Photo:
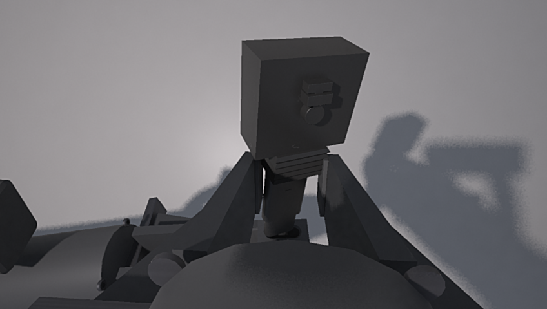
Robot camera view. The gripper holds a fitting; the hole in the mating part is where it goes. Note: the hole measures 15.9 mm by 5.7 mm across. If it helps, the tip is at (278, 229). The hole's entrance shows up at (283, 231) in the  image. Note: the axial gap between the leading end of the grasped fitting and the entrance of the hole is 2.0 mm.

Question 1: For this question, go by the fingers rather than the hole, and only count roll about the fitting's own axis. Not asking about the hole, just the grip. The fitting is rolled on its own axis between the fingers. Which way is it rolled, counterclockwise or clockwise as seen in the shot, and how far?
Counterclockwise, 26°
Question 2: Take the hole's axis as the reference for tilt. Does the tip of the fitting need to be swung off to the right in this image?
Yes.
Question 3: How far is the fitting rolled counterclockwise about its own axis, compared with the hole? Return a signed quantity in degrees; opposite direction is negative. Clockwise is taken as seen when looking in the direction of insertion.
21
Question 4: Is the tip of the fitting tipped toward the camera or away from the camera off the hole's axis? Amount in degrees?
Toward, 6°
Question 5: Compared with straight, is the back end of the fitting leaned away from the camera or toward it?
Away from the camera
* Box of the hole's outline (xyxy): [266, 226, 299, 237]
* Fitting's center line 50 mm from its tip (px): (291, 144)
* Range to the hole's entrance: 14.4 cm
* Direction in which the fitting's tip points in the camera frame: [-0.08, 0.79, 0.61]
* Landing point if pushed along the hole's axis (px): (278, 232)
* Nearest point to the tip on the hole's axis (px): (283, 229)
